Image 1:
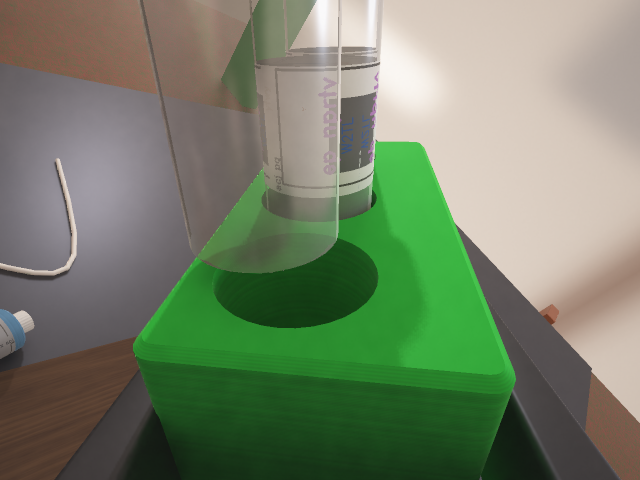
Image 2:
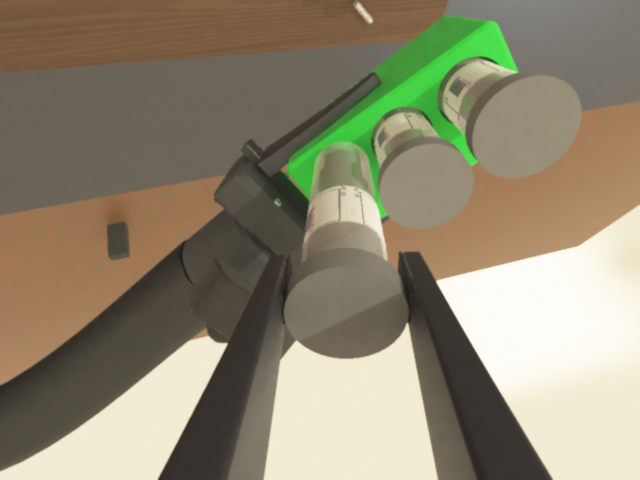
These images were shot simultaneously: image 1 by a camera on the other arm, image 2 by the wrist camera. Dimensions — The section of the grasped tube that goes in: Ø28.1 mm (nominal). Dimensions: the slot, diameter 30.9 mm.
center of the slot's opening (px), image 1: (295, 271)
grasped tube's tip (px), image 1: (265, 236)
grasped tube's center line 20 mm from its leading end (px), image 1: (255, 131)
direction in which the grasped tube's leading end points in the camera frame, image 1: [0.02, 0.86, 0.51]
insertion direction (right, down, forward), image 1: [0.02, 0.86, 0.51]
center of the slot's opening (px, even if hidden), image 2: (342, 178)
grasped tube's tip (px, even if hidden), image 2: (341, 167)
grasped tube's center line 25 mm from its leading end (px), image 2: (342, 187)
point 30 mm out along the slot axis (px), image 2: (342, 202)
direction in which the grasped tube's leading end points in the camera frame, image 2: [0.06, -0.54, 0.84]
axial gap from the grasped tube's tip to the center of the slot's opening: 0.0050 m
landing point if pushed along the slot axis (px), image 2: (341, 164)
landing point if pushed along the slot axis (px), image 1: (267, 258)
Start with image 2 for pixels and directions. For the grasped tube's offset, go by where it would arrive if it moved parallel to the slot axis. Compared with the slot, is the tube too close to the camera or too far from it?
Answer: Too close
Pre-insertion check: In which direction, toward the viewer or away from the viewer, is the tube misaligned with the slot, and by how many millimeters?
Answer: Toward the viewer, 7.7 mm
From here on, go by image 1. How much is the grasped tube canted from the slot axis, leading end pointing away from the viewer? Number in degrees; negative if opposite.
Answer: 0
